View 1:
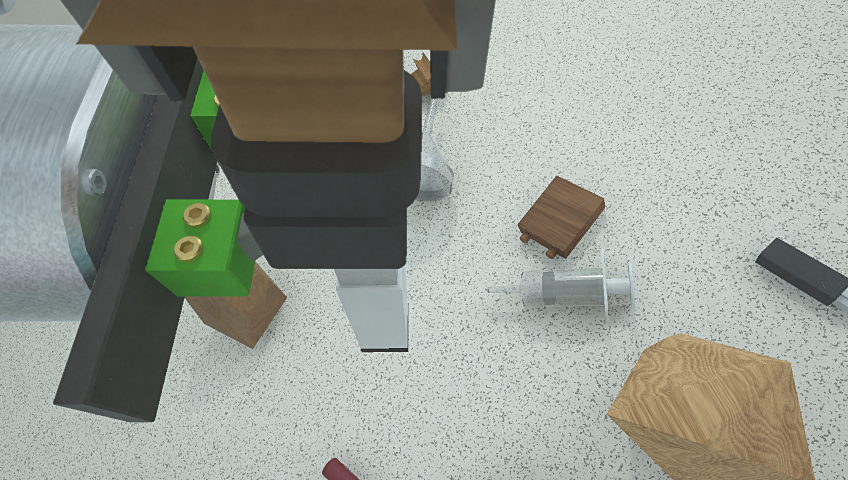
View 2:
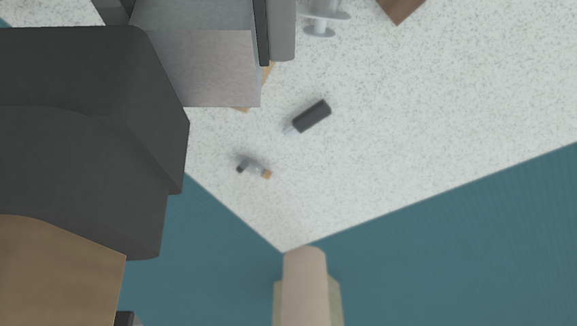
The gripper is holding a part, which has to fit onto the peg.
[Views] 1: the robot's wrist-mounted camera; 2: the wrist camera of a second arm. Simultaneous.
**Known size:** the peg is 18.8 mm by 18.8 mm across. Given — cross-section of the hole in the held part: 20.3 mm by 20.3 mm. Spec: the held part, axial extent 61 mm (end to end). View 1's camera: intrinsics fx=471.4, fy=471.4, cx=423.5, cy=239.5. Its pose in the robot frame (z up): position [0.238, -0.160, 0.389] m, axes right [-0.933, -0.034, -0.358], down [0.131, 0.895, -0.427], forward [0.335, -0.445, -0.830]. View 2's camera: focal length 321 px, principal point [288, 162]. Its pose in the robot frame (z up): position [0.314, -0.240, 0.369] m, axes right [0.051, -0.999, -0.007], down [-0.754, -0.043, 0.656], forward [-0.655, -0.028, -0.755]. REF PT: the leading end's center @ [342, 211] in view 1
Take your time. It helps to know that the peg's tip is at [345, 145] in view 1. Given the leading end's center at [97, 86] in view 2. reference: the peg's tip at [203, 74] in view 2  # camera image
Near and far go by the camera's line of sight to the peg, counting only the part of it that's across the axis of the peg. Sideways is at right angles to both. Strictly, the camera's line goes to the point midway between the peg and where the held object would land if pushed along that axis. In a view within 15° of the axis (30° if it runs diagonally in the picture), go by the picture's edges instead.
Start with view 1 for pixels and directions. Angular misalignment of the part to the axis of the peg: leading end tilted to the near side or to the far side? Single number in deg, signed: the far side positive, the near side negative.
-1
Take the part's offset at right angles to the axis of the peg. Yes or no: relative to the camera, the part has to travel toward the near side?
No
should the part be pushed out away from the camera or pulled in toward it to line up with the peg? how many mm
pushed out away from the camera, 18.2 mm
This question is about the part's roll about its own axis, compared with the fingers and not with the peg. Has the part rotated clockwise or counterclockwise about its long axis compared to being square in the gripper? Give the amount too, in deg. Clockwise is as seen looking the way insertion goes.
0 degrees
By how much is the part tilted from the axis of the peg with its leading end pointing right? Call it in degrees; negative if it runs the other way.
-2
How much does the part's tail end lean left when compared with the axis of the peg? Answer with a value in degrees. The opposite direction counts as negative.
-2
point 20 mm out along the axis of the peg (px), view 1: [329, 77]
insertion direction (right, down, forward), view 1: [-0.01, 0.47, 0.88]
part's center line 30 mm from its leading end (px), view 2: [46, 262]
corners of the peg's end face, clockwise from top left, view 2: [126, 30], [250, 30], [260, 107], [167, 107]
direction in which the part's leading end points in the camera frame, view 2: [-0.03, -0.90, 0.44]
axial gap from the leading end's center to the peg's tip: 2.0 mm
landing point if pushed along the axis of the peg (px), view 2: [101, 78]
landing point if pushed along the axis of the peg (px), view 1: [343, 216]
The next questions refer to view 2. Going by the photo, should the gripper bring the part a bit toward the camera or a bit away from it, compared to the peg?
A bit toward the camera, 9.9 mm.
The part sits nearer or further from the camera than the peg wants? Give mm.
Further, 9.9 mm.
